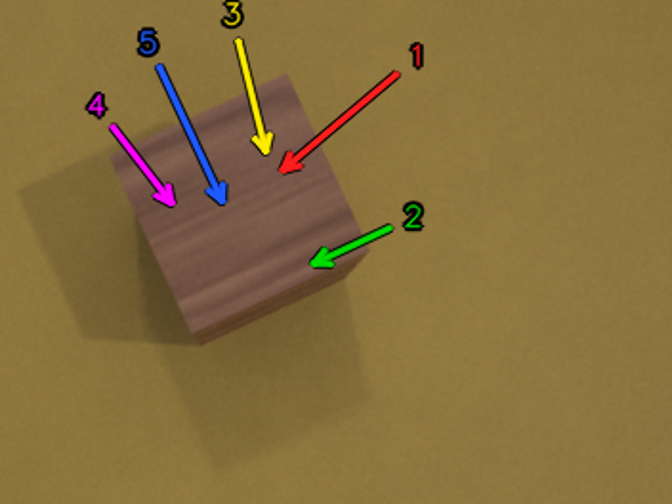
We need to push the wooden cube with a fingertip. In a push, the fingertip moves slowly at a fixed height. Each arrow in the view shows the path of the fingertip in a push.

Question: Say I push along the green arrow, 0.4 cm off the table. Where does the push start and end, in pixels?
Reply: From (389, 228) to (314, 263)

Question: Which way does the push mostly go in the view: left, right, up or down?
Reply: left

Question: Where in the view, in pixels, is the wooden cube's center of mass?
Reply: (239, 224)

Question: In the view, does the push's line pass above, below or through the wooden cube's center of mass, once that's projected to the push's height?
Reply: Below it

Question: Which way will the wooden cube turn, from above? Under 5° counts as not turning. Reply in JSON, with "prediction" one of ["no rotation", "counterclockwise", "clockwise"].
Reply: {"prediction": "clockwise"}
